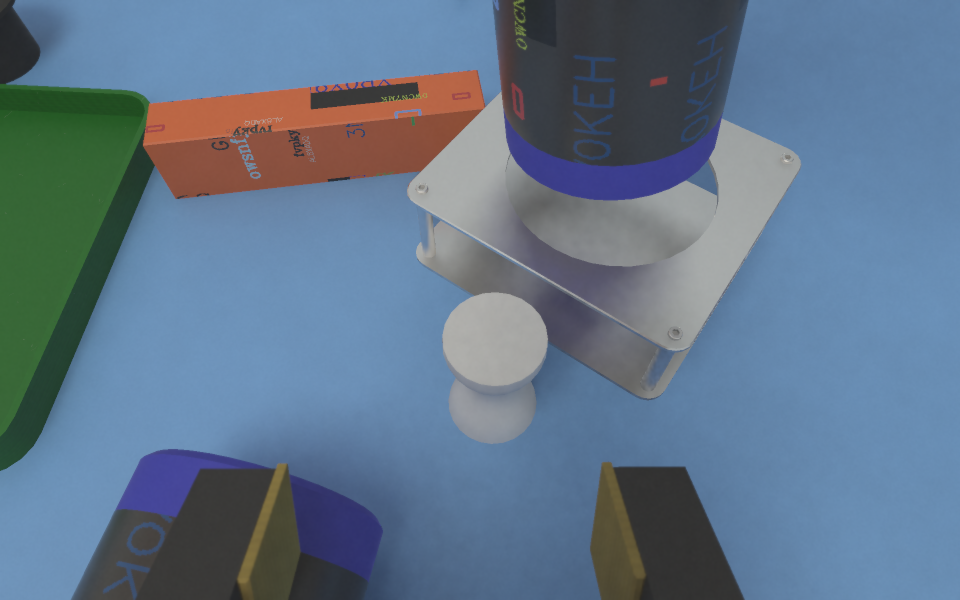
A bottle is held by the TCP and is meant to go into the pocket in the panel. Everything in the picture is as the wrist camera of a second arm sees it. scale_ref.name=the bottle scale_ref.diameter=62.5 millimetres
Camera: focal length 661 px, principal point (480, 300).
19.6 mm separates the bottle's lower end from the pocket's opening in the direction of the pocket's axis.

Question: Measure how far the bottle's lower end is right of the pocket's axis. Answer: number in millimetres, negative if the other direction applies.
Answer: -4.1
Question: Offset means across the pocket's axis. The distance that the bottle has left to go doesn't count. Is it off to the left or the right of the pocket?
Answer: left
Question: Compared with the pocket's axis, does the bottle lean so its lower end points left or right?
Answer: Right
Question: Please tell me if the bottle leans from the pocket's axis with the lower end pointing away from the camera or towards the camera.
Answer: Towards
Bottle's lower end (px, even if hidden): (609, 131)
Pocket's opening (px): (611, 178)
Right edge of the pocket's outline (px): (718, 200)
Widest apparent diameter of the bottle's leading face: 196 px
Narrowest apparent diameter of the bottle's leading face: 127 px
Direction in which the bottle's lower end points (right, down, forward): [0.11, 0.59, 0.80]
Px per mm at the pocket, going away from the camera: 2.3
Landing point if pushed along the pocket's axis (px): (599, 174)
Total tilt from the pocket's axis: 8°
